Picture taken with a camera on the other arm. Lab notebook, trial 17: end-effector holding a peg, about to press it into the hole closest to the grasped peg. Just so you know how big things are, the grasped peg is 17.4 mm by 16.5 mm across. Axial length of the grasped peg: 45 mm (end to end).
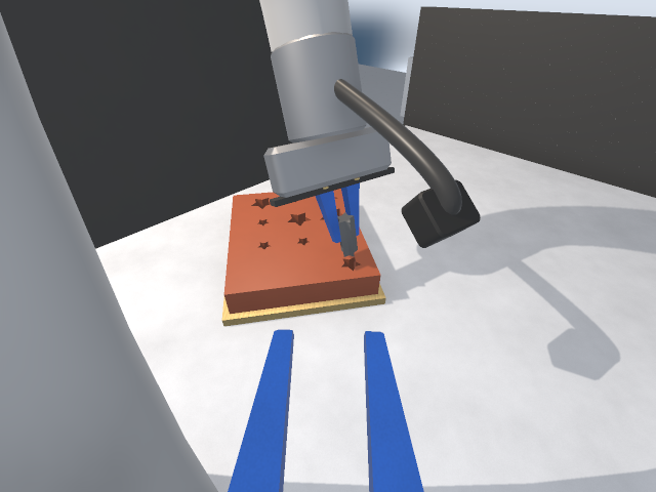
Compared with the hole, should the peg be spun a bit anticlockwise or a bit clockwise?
clockwise

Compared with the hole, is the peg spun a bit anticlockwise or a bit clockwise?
anticlockwise

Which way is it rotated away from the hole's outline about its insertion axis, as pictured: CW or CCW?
CCW

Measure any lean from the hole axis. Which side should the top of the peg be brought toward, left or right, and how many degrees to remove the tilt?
Right, 8°

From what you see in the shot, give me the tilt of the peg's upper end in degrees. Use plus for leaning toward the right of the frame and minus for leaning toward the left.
-8°

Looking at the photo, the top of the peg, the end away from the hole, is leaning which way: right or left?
left

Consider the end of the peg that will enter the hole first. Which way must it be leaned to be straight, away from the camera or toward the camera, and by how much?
Toward the camera, 5°

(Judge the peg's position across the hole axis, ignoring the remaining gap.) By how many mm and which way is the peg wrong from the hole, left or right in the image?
2 mm left

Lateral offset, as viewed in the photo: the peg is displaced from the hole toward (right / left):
Left

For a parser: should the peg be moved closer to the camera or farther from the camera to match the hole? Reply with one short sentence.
It should be moved closer to the camera.

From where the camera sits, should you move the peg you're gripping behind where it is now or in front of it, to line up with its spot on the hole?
In front

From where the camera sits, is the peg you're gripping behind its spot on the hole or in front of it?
Behind
